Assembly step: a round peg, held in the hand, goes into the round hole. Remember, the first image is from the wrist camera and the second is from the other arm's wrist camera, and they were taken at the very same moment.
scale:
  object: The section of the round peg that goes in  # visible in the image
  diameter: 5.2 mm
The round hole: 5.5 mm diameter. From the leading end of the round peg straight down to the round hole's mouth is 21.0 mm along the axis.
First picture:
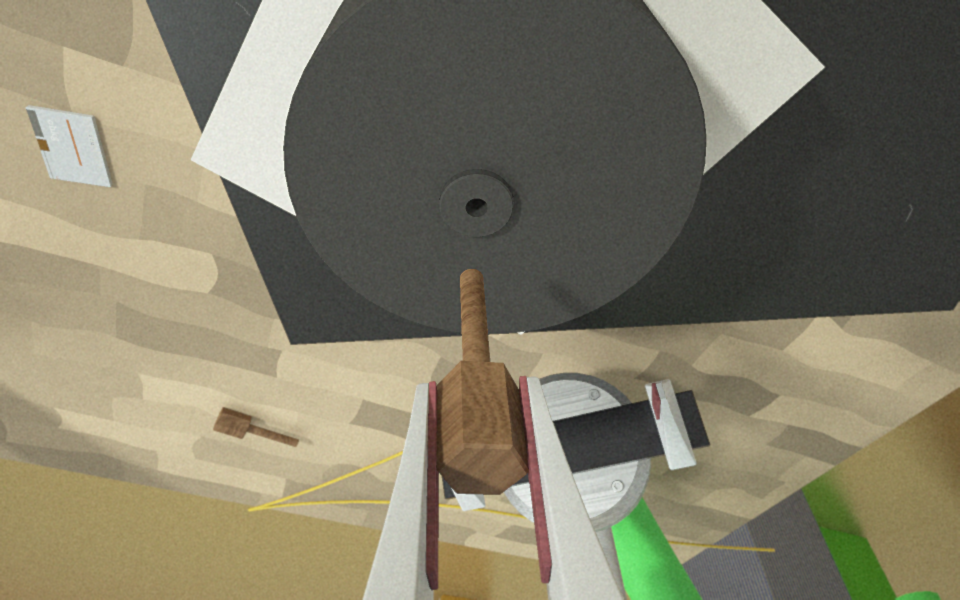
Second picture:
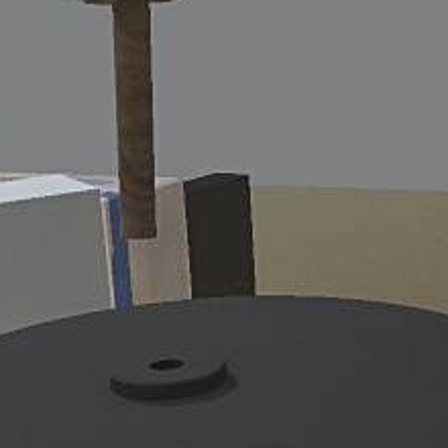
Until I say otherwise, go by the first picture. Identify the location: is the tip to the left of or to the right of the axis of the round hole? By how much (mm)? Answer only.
Left, 1.2 mm
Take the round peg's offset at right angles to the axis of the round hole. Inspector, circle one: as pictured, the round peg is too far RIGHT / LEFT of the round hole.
Left
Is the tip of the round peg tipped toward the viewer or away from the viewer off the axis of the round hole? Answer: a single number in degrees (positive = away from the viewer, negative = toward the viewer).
4
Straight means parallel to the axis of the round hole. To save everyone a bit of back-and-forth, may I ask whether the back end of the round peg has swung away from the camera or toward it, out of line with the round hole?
Toward
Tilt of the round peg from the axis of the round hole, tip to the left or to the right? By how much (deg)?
Left, 2°
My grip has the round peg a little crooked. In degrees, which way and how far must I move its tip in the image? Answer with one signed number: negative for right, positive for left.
-2°
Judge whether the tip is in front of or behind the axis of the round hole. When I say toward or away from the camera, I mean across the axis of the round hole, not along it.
Behind
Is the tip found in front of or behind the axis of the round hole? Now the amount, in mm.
Behind, 4.7 mm
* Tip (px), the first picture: [471, 278]
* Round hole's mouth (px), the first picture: [476, 207]
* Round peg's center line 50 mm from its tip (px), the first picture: [482, 468]
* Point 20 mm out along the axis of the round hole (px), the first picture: [477, 259]
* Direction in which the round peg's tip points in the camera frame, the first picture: [-0.04, -0.62, 0.79]
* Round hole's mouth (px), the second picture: [167, 364]
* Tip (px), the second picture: [138, 237]
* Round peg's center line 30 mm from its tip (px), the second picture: [131, 19]
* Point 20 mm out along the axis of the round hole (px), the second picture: [156, 236]
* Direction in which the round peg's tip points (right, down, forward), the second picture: [0.03, 0.96, 0.28]
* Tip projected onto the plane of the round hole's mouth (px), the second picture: [150, 374]
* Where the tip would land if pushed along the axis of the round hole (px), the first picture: [471, 223]
